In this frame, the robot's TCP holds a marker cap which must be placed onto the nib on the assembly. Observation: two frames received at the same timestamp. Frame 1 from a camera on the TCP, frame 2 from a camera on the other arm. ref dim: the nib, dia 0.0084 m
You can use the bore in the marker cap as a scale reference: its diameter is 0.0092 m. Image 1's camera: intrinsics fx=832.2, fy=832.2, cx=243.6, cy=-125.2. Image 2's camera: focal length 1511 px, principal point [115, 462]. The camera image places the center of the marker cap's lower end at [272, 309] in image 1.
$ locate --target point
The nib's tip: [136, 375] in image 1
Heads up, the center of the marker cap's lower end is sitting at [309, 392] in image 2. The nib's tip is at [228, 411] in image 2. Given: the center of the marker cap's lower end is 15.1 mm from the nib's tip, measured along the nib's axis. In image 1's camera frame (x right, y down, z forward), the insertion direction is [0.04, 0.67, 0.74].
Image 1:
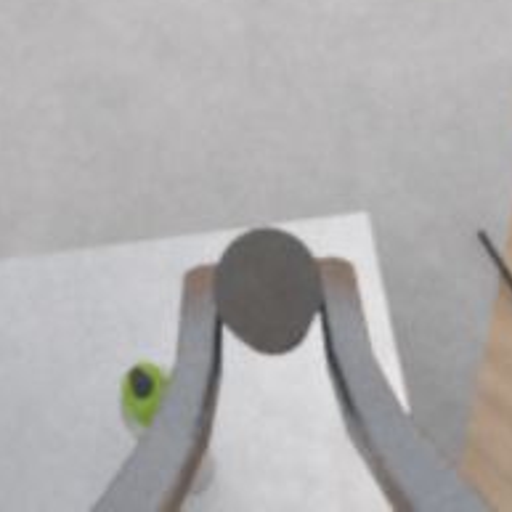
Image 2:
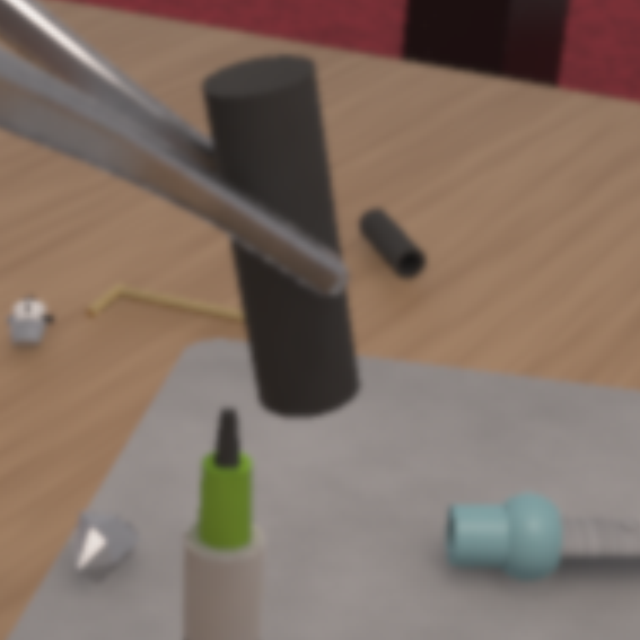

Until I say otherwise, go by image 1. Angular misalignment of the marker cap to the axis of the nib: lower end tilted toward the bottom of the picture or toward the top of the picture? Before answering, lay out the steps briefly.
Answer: Lower end at [272, 309]
30 mm back along its center line: [269, 294]
If it were straight, that would be at [269, 246]
The difference has a component of 46.7 px toward the bottom of the picture
At about 8.06 px/mm, that's 46.7 / 8.06 = 5.8 mm
Its top leans asin(5.8 / 30) = 11° that way, so its lower end points toward the top of the picture
Answer: Up

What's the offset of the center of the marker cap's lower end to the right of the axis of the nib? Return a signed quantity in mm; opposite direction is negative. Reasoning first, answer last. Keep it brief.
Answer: Lower end at [272, 309], nib at [136, 375]
Gap along the axis ≈ 15.1 mm
Pushed straight on, it lands at [274, 334]
Its miss has a component of 136.9 px to the right
Scale that way ≈ 5.81 px/mm
Offset = 136.9 / 5.81 = 23.6 mm
Answer: +23.6

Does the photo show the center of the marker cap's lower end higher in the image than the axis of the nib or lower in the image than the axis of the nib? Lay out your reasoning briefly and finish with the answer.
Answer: Lower end at [272, 309], nib at [136, 375]
Gap along the axis ≈ 15.1 mm
Pushed straight on, it lands at [274, 334]
Its miss has a component of 39.3 px toward the top of the picture
Scale that way ≈ 6.57 px/mm
Offset = 39.3 / 6.57 = 6.0 mm
Answer: Higher
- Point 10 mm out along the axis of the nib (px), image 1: [127, 360]
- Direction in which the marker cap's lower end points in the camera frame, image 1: [0.04, 0.51, 0.86]
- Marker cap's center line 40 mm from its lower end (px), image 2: [260, 88]
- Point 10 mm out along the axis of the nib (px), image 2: [230, 349]
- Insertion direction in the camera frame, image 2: [0.01, 0.86, 0.51]
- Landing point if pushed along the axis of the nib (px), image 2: [303, 494]
